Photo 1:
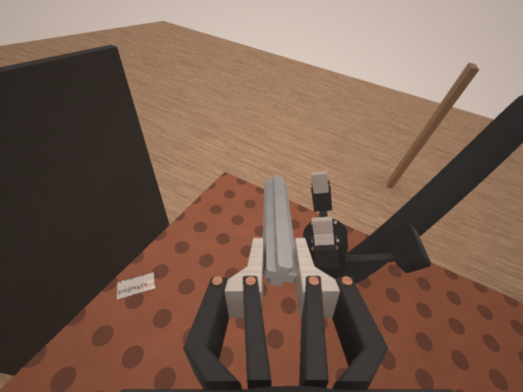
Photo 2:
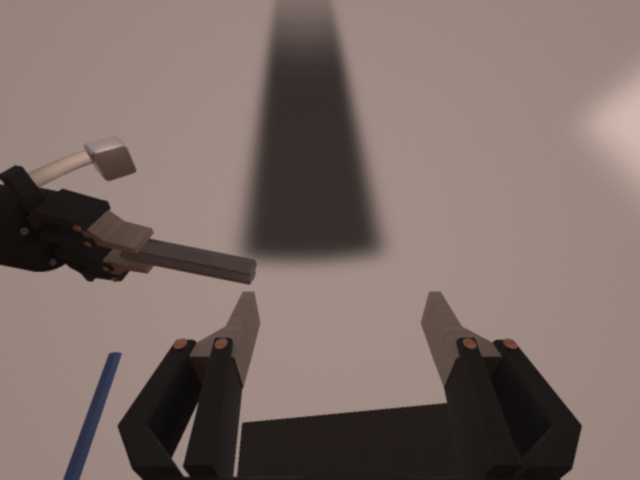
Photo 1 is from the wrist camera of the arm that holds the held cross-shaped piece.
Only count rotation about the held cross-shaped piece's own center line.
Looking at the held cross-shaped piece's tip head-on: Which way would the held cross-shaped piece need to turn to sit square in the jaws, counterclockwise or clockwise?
clockwise

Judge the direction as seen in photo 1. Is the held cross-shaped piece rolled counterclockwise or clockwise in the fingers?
clockwise
